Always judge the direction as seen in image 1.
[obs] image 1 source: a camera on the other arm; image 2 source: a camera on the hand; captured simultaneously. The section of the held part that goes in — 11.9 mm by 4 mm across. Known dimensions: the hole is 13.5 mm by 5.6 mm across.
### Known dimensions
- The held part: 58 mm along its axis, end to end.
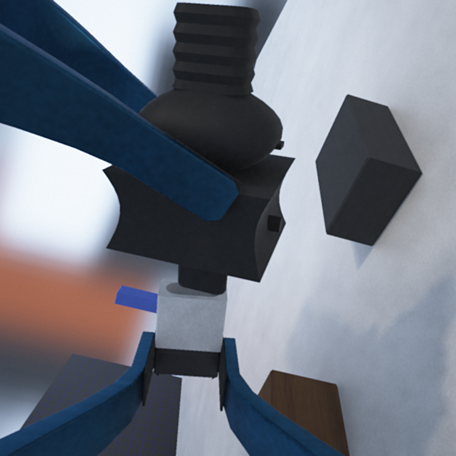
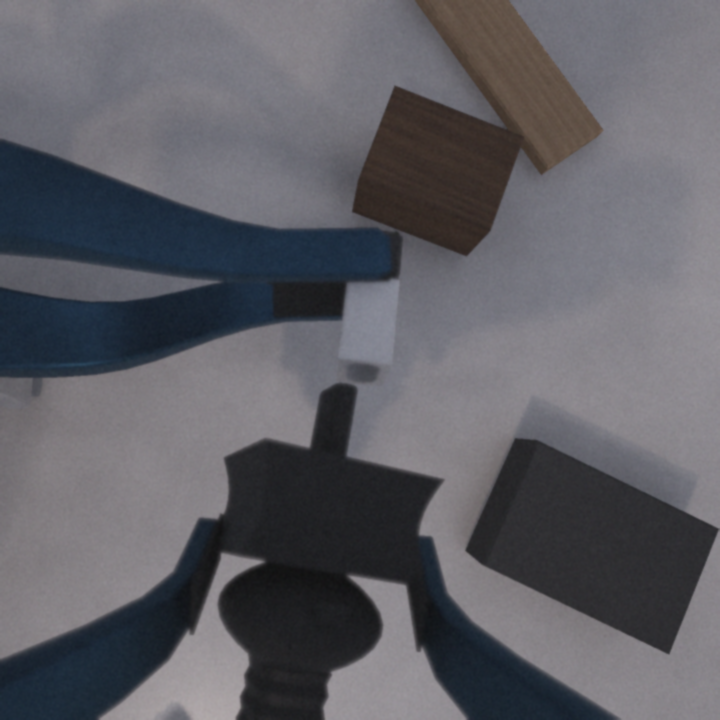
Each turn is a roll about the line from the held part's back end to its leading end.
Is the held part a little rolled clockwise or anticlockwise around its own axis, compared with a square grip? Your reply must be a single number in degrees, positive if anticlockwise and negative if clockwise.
-18
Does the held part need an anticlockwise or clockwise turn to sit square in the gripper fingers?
anticlockwise
